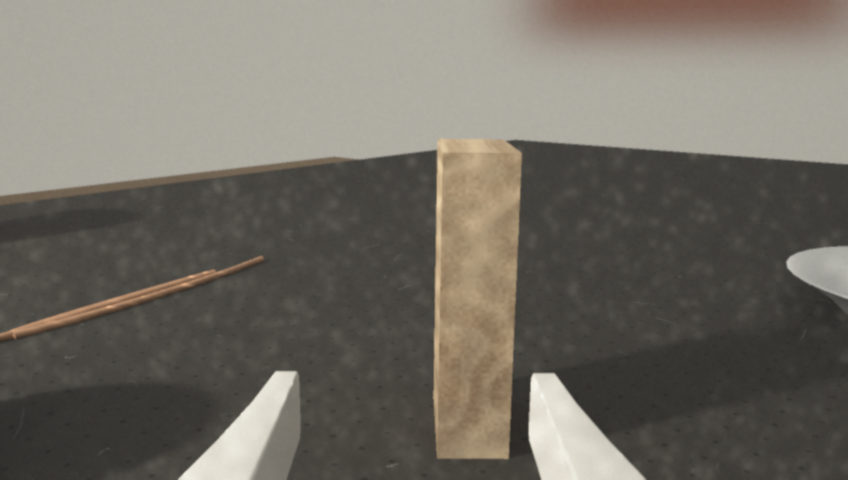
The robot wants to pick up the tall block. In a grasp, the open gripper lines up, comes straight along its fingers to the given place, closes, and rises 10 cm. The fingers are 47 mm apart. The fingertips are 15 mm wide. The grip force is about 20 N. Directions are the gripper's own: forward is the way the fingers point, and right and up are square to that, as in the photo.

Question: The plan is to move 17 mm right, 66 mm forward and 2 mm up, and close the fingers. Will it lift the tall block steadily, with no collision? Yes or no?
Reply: Yes

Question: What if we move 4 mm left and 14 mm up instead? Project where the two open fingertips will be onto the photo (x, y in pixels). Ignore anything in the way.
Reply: (277, 339) and (512, 340)

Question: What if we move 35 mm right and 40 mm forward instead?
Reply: (460, 333) and (641, 335)

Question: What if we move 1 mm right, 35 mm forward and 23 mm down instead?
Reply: (330, 423) and (510, 425)
